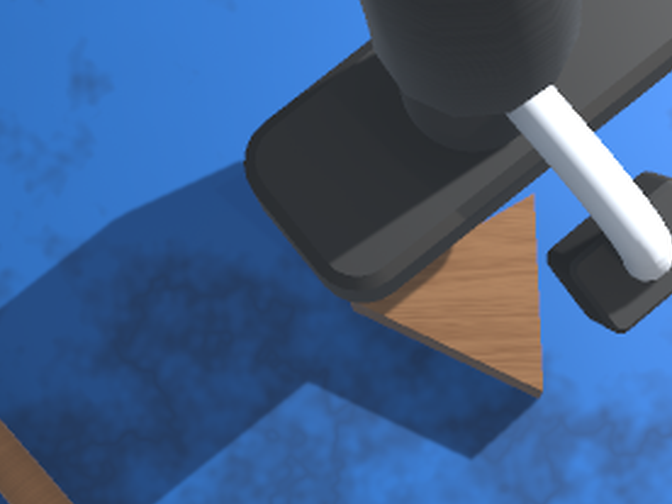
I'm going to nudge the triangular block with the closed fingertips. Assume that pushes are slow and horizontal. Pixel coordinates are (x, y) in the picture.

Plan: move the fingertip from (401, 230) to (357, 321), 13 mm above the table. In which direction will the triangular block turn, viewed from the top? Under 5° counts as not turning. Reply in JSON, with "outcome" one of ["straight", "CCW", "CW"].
{"outcome": "CCW"}

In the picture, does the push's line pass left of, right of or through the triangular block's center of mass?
Left of it

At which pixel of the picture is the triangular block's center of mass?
(475, 300)

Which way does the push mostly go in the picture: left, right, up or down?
down
